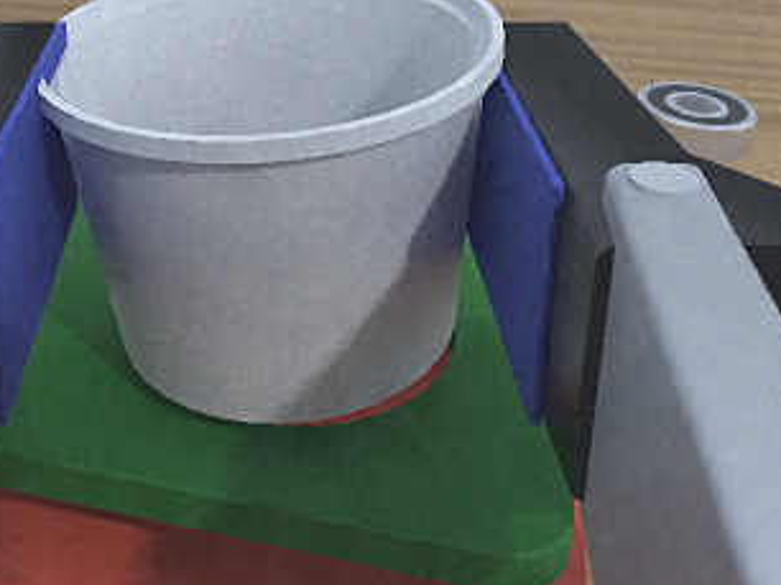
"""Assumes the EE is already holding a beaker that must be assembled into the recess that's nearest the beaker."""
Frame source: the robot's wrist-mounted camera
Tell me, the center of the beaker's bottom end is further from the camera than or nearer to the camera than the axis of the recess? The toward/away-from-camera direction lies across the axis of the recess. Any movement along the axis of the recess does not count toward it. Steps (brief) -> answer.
Lower end at (287, 308), recess at (287, 310)
Gap along the axis ≈ 4.7 mm
Pushed straight in, it lands at (285, 344)
Its miss has a component of 33.3 px nearer to the camera
Scale that way ≈ 5.37 px/mm
Offset = 33.3 / 5.37 = 6.2 mm
So: nearer

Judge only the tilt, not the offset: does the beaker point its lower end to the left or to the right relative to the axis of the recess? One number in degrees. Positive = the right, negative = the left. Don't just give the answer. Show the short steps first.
Lower end at (287, 308)
30 mm back along its center line: (267, 54)
If it were straight, that would be at (303, 53)
The difference has a component of 36.4 px to the left
At about 10.12 px/mm, that's 36.4 / 10.12 = 3.6 mm
Its upper end leans asin(3.6 / 30) = 7° that way, so its lower end points to the right
So: 7

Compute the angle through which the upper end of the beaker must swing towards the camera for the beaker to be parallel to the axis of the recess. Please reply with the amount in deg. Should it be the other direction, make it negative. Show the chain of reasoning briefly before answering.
If it were straight, the beaker would be seen about 55° from end-on
It's seen about 54° from end-on
Its upper end leans 55 - 54 = 1° nearer to the camera, so its lower end points further from the camera
So: -1
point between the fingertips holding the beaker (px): (267, 115)
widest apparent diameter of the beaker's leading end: 333 px
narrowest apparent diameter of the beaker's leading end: 200 px
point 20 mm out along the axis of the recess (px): (297, 156)
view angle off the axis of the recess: 55°
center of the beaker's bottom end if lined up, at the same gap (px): (289, 276)
